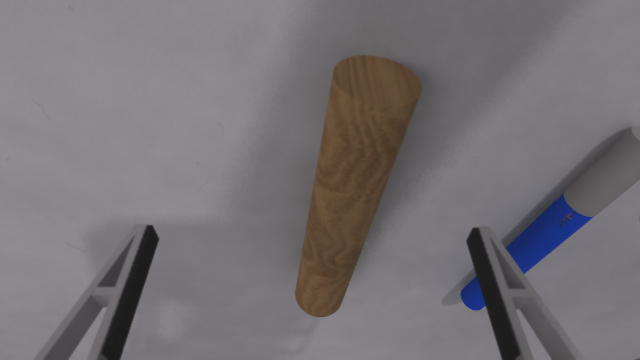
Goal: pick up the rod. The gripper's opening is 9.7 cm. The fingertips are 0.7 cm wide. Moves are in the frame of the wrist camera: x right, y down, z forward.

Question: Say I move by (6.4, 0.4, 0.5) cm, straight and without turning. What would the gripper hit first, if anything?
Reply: Nothing

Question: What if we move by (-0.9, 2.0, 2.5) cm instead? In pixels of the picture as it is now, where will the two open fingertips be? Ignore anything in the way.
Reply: (160, 276) and (420, 277)

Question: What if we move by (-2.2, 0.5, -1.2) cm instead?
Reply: (57, 253) and (406, 255)

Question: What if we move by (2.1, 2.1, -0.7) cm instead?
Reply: (219, 307) and (549, 309)

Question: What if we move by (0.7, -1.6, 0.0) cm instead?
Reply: (180, 179) and (492, 182)
